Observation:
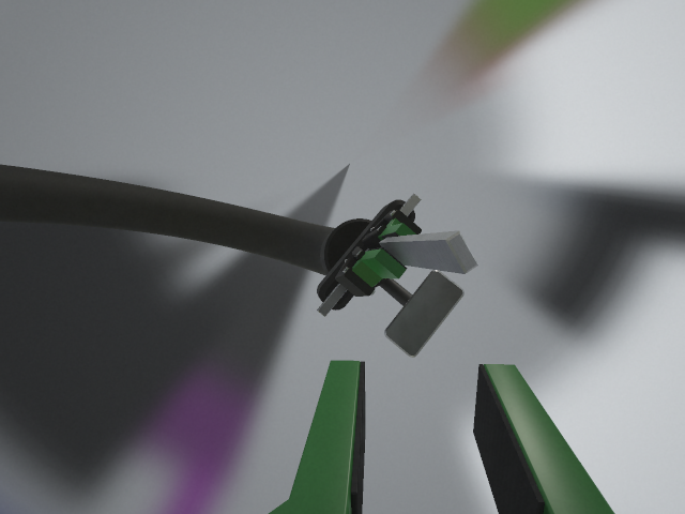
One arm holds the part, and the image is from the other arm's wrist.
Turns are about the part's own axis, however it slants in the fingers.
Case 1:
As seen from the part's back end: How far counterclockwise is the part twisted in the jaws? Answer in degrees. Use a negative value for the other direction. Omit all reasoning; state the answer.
+18
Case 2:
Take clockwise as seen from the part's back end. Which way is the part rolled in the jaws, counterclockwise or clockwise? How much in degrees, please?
counterclockwise, 18°
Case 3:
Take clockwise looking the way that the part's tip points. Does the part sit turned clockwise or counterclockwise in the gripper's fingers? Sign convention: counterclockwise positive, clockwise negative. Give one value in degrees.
+18
